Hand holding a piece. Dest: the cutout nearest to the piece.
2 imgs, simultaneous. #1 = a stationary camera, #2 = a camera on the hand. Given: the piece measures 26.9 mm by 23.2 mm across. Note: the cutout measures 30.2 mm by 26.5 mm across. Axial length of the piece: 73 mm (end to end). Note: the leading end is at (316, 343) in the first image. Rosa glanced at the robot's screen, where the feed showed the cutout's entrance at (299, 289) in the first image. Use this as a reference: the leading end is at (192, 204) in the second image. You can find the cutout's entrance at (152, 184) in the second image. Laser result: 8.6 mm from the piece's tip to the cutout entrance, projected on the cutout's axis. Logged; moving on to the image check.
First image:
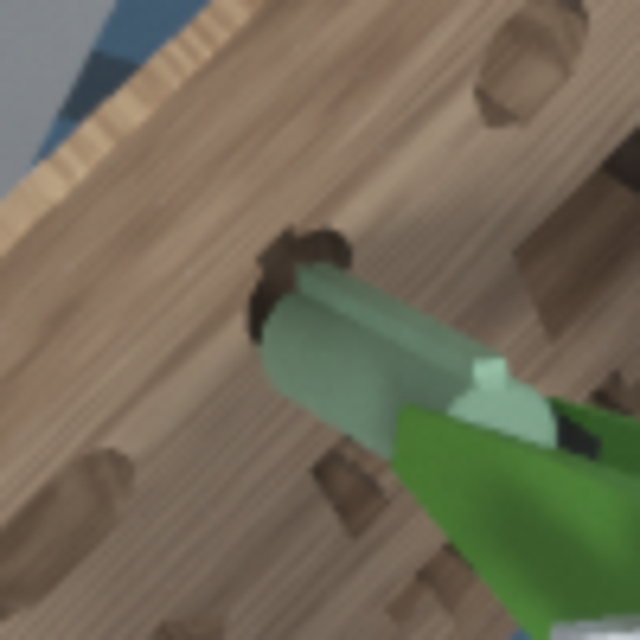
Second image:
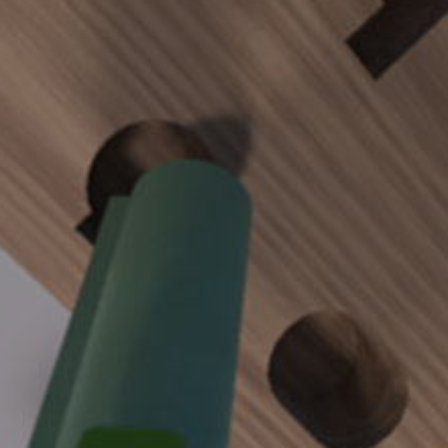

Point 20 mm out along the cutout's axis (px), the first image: (375, 347)
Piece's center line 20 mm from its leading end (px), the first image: (363, 370)
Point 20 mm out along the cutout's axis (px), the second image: (176, 214)
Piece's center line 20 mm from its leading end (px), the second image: (177, 278)
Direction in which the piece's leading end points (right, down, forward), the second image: [0.12, -0.55, 0.83]
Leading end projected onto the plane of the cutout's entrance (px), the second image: (181, 192)
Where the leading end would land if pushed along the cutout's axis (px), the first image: (283, 317)

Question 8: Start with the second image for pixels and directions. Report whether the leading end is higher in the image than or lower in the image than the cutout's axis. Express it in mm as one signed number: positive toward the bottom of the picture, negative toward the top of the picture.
2.1

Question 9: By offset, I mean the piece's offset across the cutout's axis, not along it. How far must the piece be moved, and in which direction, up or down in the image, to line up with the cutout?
2.1 mm up

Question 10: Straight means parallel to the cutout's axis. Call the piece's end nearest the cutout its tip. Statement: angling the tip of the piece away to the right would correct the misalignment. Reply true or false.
false

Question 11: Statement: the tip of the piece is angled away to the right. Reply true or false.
true

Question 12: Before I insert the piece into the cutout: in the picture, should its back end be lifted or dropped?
Lifted

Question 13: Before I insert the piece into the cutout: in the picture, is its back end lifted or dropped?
Dropped

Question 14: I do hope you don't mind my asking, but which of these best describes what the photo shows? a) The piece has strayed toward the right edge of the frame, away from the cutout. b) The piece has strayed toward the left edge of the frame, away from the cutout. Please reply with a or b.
a

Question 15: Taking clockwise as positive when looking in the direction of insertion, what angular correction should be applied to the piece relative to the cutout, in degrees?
-33°

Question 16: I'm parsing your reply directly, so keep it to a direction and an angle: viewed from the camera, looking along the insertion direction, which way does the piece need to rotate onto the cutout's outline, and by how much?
counterclockwise 33°
